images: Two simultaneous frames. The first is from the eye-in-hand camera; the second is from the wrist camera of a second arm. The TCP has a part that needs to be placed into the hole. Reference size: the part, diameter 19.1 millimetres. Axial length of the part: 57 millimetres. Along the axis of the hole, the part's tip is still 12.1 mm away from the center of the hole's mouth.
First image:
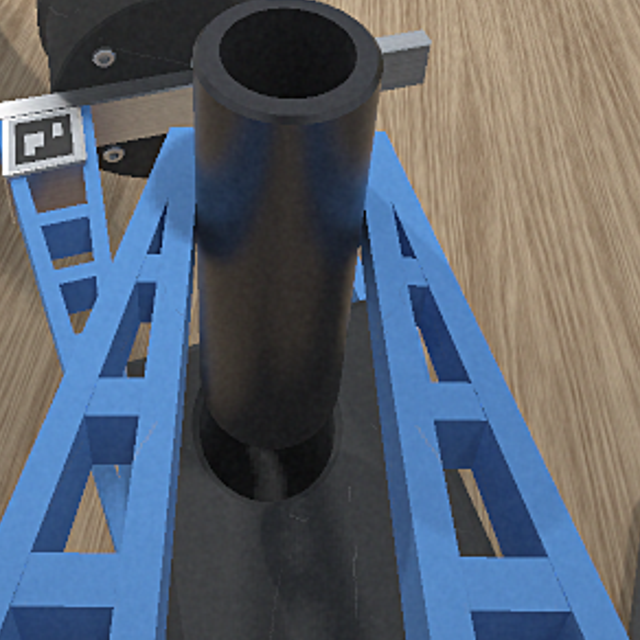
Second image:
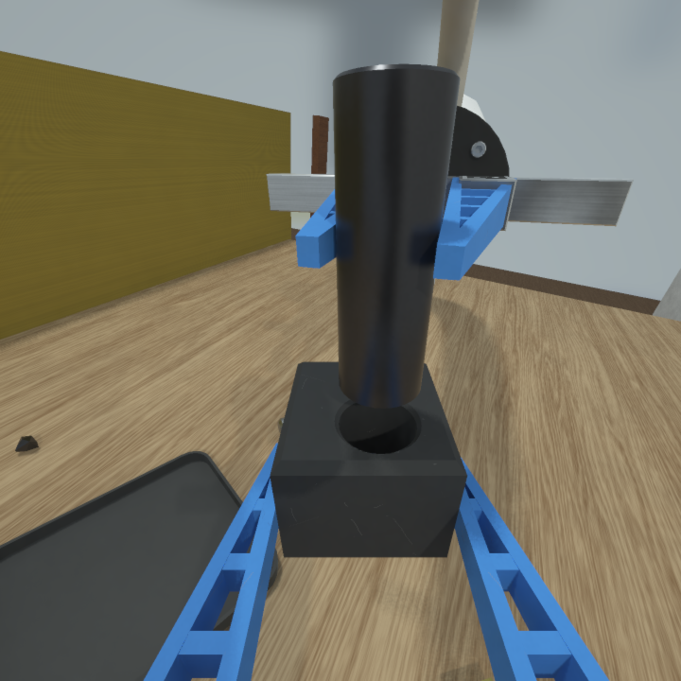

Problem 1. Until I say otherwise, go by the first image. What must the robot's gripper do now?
It's lined up and straight, so push it straight in.
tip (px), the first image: (270, 371)
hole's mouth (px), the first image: (267, 419)
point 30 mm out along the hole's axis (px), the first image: (274, 290)
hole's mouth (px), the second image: (377, 420)
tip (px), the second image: (379, 381)
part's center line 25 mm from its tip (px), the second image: (385, 278)
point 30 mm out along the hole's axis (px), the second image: (383, 311)
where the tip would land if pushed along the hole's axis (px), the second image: (377, 420)
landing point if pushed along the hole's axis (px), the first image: (267, 419)

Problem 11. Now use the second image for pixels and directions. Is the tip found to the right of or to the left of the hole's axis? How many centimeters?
0.00 cm

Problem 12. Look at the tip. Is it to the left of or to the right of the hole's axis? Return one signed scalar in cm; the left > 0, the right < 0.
0.00
